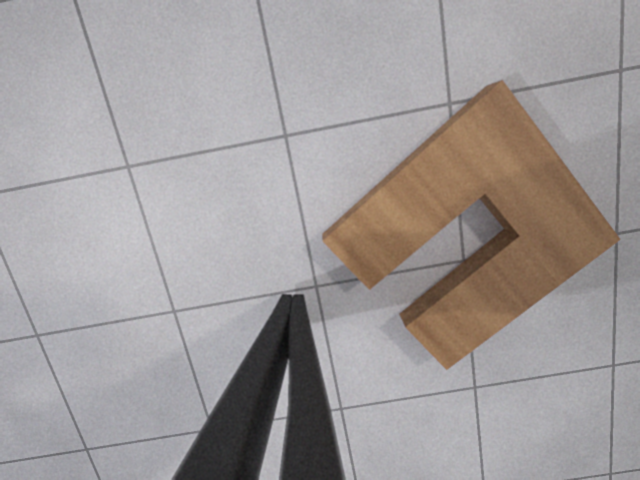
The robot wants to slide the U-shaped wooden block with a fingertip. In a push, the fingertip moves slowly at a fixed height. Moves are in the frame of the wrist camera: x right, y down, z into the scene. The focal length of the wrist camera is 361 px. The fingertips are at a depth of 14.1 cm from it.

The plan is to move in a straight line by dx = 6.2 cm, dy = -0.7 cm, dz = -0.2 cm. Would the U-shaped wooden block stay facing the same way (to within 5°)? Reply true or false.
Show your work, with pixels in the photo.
The push goes from [293, 314] to [453, 298].
In the photo, it goes mostly right.
The center of mass is at [472, 230].
The push's line passes below the center of mass.
Pushing right, below the center of mass, turns it counterclockwise.
Answer: false

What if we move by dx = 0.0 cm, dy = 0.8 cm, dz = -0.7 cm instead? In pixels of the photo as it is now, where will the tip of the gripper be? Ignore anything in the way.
[291, 339]
